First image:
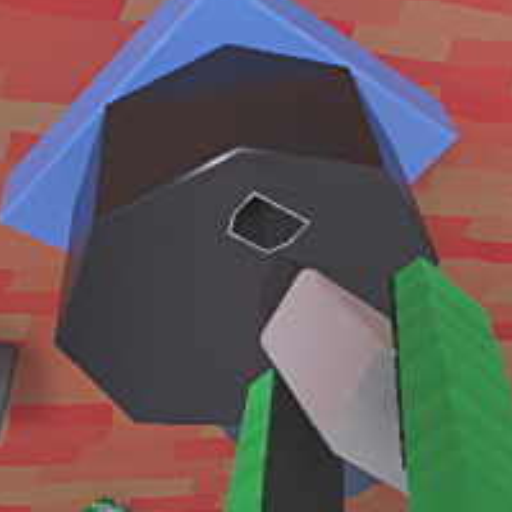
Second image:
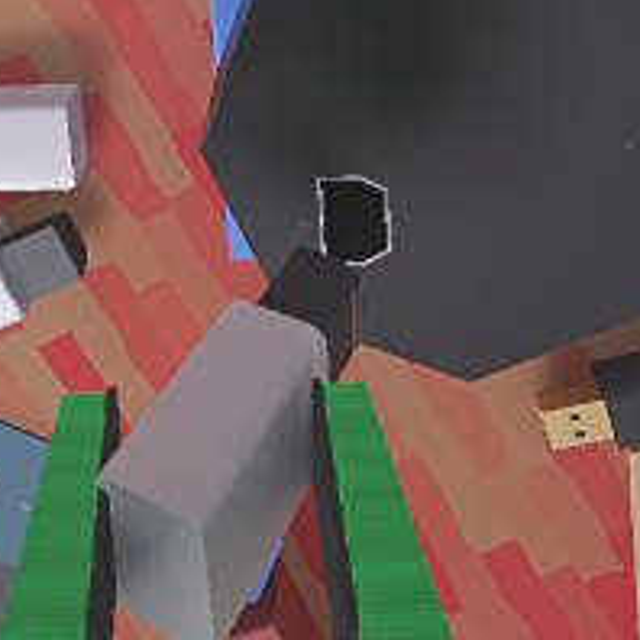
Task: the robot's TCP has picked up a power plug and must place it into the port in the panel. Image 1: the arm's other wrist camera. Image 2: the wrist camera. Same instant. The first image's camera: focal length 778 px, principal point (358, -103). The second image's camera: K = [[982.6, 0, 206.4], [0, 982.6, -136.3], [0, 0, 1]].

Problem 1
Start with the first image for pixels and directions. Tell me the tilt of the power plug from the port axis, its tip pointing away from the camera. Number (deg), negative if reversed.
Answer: 24
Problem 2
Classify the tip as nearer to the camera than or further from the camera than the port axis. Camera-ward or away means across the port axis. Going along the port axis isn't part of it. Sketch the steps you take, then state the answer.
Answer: The first image: tip at (293, 294), port at (265, 225)
The second image: tip at (332, 294), port at (354, 221)
Let g be the gap along the axis, d the offset away from the first image's camera, and s the offset to the right in the first image
s ≈ 2.8 mm
In the first image it looks 11.0 mm out along the axis: 0.71 g + 0.7 d - 0.01 s = 11.0
In the second image it looks 8.4 mm out along the axis: 0.48 g - 0.62 d - 0.61 s = 8.4
Solving: g = 17.9 mm, d = -2.4 mm
Final answer: nearer
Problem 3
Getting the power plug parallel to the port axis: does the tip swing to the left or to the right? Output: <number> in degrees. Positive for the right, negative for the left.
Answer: 15
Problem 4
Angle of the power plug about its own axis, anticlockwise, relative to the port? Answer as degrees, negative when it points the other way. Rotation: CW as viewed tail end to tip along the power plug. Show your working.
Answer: Across its tip, its midline runs from (278, 318) to (308, 270)
Matched to the port, that would run from (279, 318) to (307, 269)
So it's rolled about 2° clockwise
Final answer: -2
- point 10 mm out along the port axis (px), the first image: (272, 269)
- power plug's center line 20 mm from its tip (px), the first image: (342, 350)
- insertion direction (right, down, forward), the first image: [-0.22, -0.38, 0.90]
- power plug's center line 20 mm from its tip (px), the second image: (255, 413)
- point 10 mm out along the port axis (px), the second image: (358, 260)
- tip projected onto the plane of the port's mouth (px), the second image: (328, 220)
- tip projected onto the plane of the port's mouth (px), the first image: (278, 212)
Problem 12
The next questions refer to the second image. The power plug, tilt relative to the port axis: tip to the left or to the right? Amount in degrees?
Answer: 27° right
